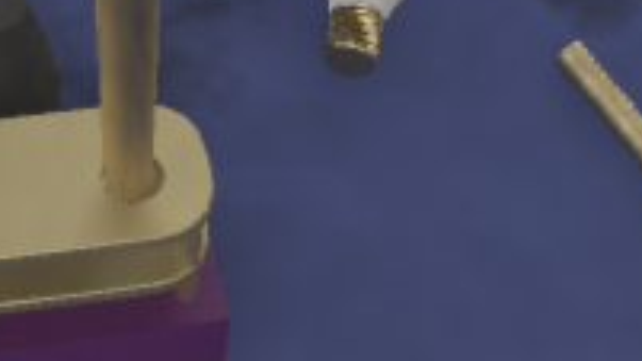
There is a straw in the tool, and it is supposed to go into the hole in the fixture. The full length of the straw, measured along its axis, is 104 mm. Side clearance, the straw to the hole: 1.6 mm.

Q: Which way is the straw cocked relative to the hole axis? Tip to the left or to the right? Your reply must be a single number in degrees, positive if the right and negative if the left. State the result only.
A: 0

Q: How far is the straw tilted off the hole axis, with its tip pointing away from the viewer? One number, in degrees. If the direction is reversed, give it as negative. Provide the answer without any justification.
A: 12

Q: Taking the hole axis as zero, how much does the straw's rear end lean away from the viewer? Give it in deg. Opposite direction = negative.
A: -12

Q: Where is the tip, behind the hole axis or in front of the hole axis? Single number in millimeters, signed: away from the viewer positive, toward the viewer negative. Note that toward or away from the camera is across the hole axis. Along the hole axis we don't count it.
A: -1.4

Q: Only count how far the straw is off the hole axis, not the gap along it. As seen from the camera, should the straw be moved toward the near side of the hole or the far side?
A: far

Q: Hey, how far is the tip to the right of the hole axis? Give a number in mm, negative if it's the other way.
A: -0.9

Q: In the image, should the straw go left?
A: No
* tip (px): (127, 178)
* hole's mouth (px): (132, 176)
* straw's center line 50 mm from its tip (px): (127, 31)
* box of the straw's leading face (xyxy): [103, 157, 151, 200]
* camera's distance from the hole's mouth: 20.0 cm
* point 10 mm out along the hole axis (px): (133, 142)
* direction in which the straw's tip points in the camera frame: [0.00, 0.54, 0.84]
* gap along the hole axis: 1.0 mm
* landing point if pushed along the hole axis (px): (127, 182)
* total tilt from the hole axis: 12°
